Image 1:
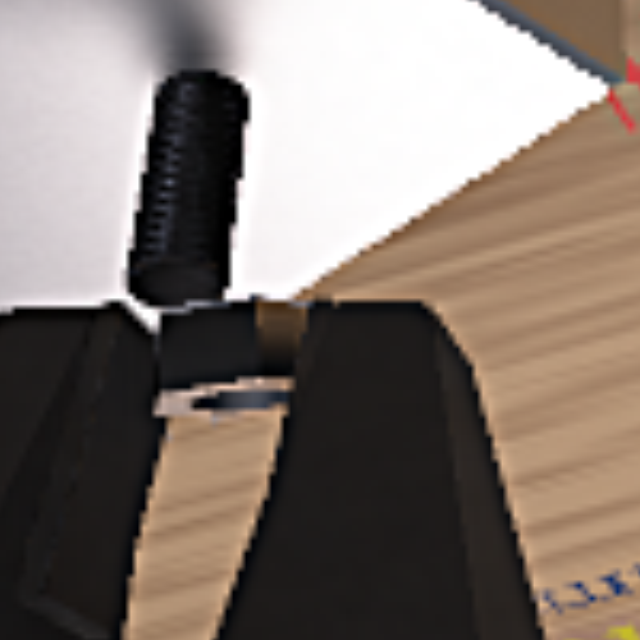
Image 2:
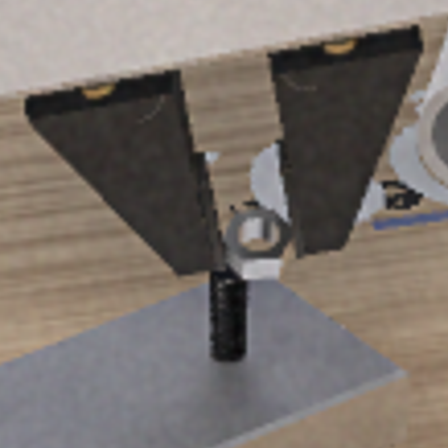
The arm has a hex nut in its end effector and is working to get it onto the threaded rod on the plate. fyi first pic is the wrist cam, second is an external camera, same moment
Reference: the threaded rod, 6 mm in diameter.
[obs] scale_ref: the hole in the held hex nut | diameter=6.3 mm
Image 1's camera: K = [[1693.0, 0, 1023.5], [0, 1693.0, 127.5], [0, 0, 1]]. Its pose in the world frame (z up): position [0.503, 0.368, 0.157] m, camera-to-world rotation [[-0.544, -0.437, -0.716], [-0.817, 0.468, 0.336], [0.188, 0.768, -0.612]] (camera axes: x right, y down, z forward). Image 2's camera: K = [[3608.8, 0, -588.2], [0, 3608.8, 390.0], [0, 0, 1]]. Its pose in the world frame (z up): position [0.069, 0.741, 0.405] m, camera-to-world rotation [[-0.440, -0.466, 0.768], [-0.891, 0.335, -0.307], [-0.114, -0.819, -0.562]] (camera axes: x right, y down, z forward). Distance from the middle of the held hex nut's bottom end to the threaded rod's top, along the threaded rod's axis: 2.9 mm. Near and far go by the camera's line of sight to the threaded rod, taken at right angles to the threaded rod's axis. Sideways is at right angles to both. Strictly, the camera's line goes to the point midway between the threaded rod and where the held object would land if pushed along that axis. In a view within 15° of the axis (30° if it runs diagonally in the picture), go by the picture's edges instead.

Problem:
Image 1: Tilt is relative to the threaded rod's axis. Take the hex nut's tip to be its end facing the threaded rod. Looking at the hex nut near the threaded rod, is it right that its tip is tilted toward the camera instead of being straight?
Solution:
Yes
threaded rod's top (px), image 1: x=176, y=288
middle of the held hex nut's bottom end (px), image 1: x=245, y=317
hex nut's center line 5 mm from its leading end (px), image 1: x=246, y=398
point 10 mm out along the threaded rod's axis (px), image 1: x=156, y=429
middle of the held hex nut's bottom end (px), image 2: x=257, y=254
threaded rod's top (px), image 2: x=228, y=270
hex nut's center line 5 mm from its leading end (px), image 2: x=258, y=235
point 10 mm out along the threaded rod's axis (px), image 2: x=229, y=216
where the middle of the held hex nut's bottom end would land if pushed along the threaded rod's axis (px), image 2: x=257, y=270
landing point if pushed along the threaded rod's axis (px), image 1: x=249, y=278
